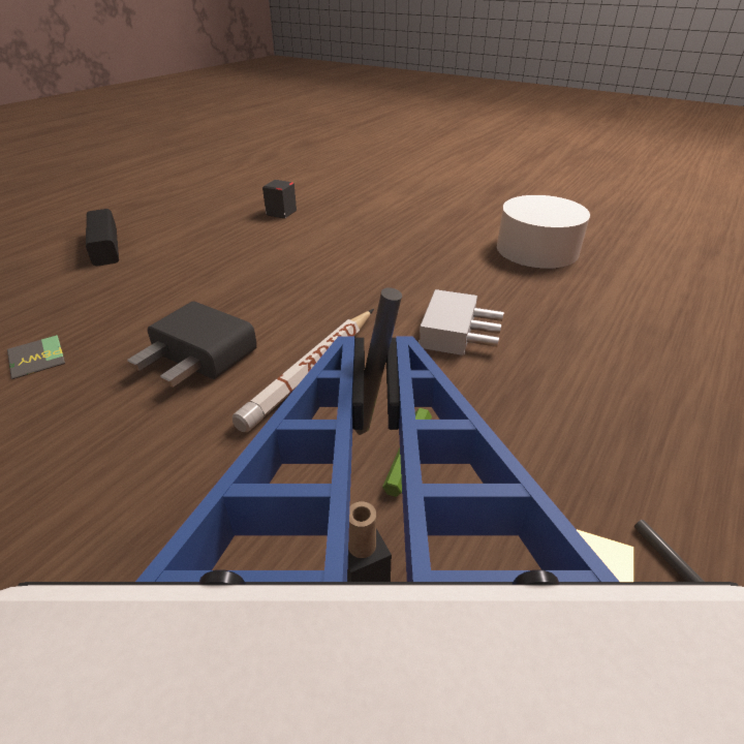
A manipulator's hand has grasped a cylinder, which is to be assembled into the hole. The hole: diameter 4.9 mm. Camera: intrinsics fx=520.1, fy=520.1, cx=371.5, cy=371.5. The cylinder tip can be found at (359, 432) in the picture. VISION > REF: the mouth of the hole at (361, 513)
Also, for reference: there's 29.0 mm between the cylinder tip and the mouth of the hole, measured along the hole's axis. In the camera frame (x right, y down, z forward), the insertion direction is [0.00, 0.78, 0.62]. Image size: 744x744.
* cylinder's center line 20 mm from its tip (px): (373, 373)
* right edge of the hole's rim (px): (370, 513)
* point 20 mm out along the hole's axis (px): (360, 465)
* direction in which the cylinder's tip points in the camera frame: [-0.16, 0.73, 0.67]
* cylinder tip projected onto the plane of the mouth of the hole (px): (361, 506)

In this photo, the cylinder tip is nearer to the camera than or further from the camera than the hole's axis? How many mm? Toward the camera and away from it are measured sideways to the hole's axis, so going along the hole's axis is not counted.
further, 2.5 mm

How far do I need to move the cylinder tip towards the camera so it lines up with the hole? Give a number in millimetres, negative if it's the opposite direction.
+2.5

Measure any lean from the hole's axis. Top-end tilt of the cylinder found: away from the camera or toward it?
The top end is tilted 4° toward the camera.

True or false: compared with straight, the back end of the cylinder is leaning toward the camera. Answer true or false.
true
